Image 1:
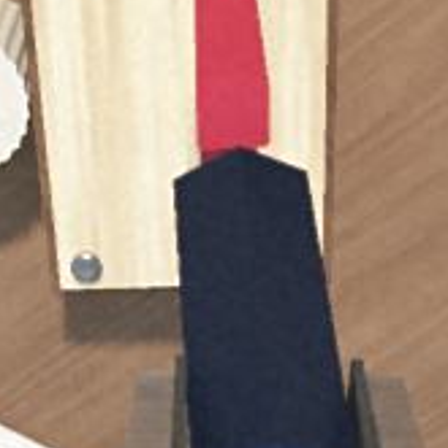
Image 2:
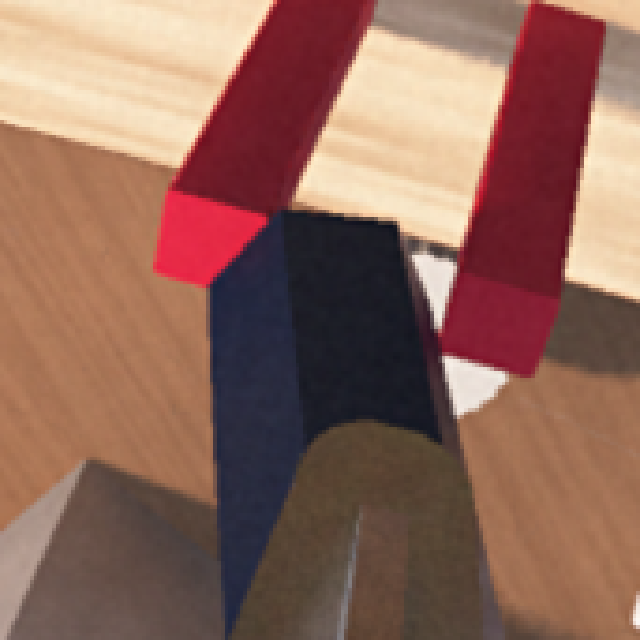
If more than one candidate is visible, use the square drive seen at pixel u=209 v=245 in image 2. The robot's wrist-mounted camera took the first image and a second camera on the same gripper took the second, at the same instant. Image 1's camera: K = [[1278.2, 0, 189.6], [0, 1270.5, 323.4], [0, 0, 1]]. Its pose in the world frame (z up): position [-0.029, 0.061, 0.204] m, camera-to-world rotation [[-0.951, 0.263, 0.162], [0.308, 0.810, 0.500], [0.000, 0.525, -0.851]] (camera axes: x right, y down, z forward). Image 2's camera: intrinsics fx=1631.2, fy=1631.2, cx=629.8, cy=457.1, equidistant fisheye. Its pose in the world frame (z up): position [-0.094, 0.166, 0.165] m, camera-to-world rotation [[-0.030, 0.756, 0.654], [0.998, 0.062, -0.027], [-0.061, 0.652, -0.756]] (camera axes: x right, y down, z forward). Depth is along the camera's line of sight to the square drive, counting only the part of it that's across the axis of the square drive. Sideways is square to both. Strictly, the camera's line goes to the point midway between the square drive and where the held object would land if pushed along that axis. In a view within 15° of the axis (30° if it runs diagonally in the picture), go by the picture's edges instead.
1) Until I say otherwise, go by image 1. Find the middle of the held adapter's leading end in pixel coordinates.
(240, 202)
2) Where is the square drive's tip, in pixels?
(232, 114)
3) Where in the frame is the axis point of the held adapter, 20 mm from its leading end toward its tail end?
(252, 312)
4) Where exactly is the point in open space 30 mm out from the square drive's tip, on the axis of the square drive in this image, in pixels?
(240, 219)
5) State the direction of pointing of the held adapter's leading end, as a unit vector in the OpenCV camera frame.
[-0.05, -0.74, 0.67]
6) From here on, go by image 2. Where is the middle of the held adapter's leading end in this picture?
(320, 294)
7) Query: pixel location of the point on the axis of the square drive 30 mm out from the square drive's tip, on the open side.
(107, 467)
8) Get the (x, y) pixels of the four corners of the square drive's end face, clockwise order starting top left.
(166, 188), (268, 217), (251, 301), (152, 273)
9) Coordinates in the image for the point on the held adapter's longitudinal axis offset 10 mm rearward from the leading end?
(329, 366)
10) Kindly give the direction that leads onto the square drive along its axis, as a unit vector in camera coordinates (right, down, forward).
[0.06, -0.65, 0.76]
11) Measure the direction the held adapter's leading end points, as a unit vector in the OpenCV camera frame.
[-0.22, -0.67, 0.71]
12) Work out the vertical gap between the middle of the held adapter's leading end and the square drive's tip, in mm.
3.3
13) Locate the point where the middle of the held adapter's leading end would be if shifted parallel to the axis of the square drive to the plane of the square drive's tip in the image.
(328, 273)
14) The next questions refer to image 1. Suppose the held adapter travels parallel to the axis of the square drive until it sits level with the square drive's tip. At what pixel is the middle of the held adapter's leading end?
(239, 191)
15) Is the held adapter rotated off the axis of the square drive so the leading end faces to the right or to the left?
Left
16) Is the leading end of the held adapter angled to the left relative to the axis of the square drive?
Yes
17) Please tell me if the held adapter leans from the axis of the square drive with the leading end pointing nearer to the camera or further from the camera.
Nearer
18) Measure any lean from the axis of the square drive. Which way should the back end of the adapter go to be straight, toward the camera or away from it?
Toward the camera, by 16°.
